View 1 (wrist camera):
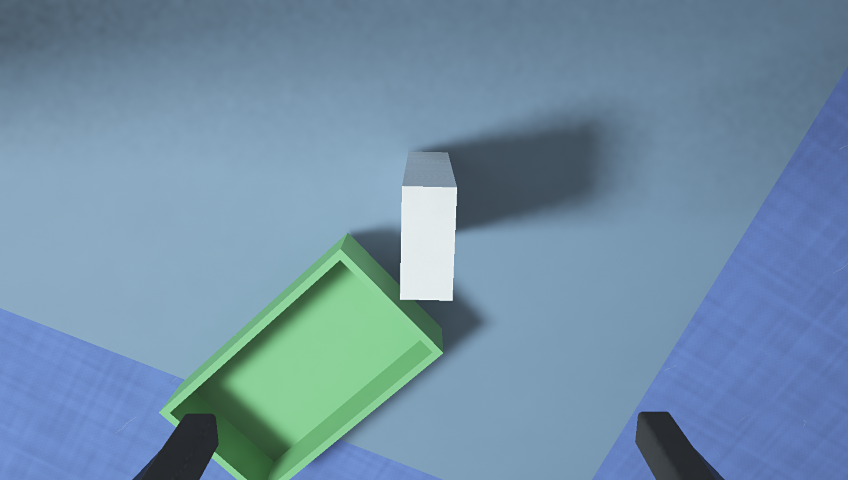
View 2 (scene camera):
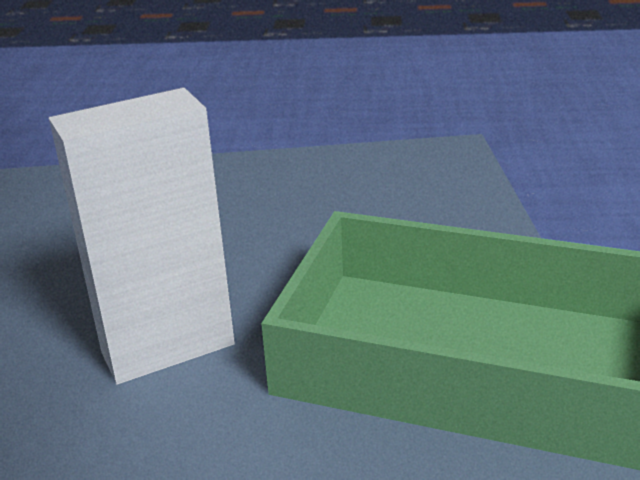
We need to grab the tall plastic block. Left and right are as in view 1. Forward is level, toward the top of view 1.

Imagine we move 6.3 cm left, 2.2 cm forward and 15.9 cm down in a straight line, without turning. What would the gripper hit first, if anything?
The tall plastic block
